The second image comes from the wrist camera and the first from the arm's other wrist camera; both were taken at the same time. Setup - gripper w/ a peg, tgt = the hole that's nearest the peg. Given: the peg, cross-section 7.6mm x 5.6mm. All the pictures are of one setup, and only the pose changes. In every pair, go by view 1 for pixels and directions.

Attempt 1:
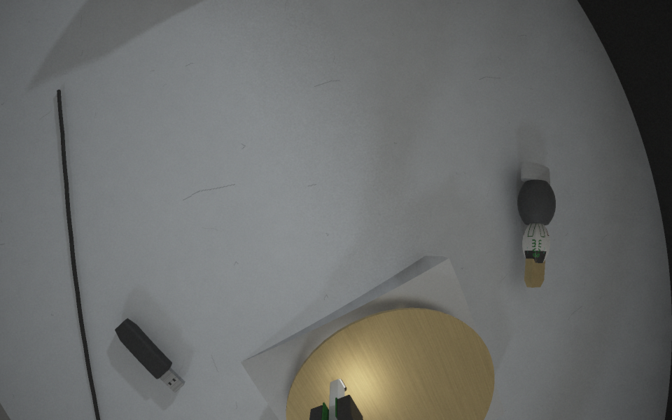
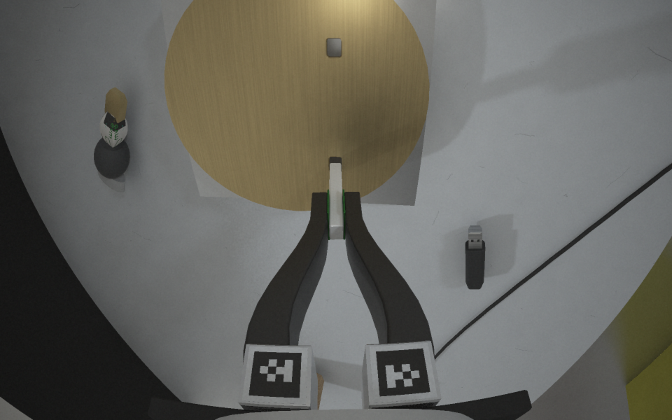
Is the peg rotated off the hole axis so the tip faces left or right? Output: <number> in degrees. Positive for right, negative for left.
7

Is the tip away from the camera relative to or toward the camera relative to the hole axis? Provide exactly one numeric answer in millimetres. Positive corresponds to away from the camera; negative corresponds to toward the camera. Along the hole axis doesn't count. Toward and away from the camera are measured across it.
-1.7

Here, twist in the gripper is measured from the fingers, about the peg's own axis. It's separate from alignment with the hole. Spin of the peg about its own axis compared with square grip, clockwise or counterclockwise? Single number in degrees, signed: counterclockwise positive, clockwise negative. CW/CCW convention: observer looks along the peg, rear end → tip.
0

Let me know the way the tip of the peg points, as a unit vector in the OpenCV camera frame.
[0.00, 0.00, 1.00]

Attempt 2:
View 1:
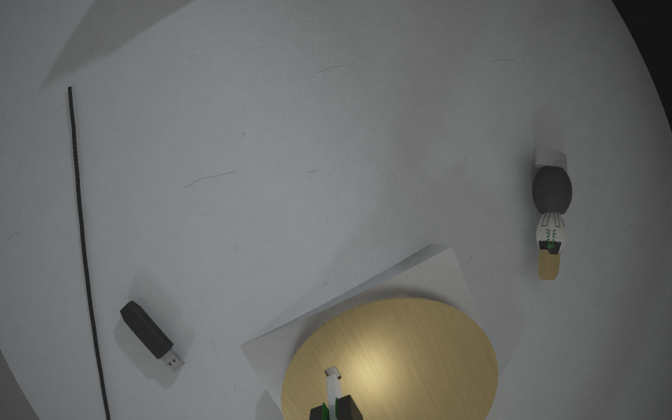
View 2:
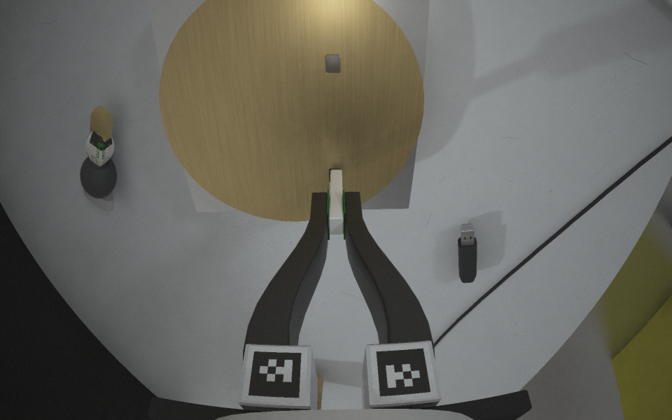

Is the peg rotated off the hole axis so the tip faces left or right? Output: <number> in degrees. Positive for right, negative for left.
-3

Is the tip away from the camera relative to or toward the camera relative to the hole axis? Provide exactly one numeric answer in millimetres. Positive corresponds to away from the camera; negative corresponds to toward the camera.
1.7

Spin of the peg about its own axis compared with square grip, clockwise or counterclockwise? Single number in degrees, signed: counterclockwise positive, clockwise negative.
0

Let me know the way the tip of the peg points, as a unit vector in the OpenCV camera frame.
[-0.08, -0.14, 0.99]

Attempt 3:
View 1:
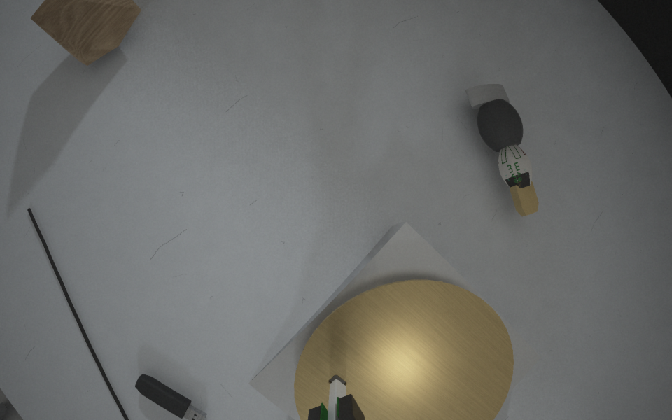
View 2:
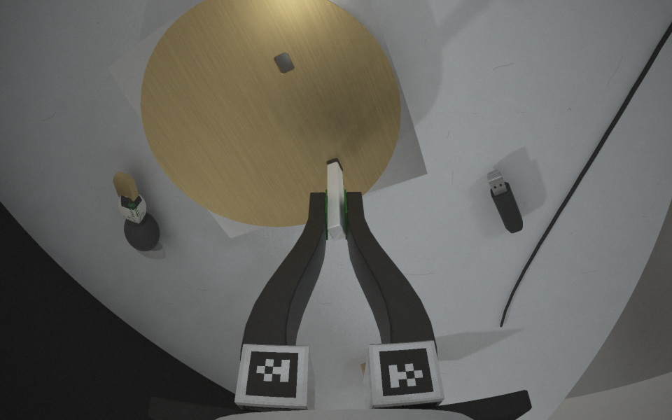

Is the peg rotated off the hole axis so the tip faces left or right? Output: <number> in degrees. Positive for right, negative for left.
0

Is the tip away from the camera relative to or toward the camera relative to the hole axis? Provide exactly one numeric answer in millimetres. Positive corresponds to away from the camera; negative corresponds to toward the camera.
0.3

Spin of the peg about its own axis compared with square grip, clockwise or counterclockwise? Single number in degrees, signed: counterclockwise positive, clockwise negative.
21

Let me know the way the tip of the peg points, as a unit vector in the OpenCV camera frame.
[0.01, 0.00, 1.00]

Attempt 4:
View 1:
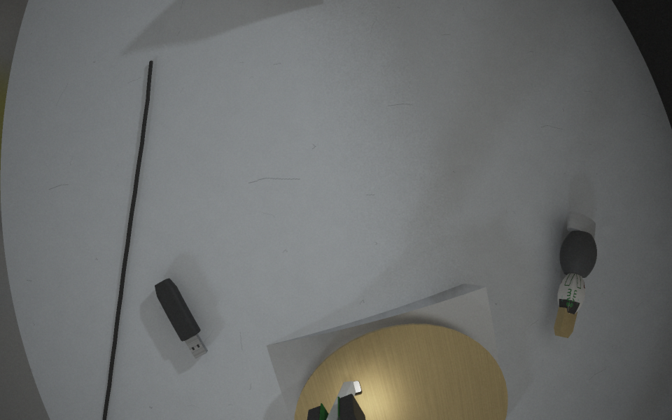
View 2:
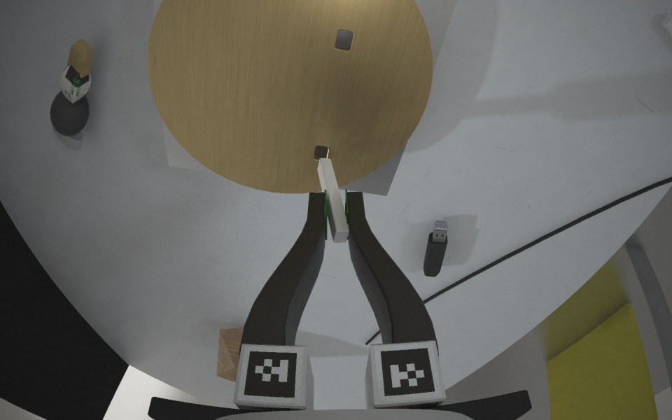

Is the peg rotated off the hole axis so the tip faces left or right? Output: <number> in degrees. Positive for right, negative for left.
11

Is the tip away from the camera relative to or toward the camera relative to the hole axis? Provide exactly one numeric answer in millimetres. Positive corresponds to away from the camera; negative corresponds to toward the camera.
-2.7

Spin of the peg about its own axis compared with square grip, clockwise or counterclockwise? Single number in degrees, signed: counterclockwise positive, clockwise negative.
-13

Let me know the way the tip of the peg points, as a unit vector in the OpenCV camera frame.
[0.21, 0.05, 0.98]
